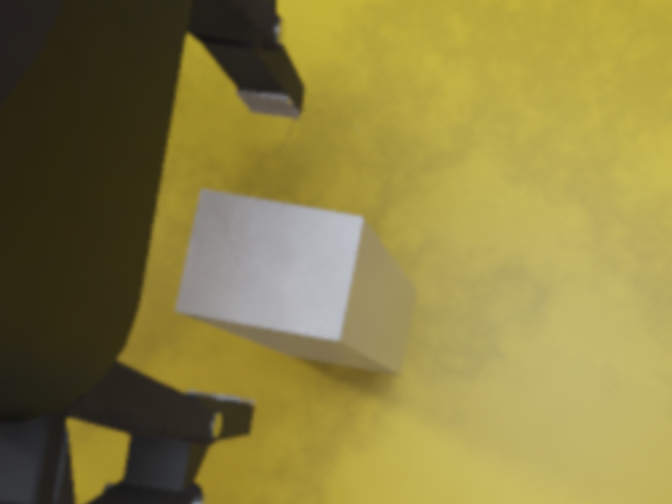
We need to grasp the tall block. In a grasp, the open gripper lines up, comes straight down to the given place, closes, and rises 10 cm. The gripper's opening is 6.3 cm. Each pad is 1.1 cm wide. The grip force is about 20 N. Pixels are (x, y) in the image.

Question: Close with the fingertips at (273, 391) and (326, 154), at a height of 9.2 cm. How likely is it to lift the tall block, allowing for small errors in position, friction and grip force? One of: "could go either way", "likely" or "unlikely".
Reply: likely
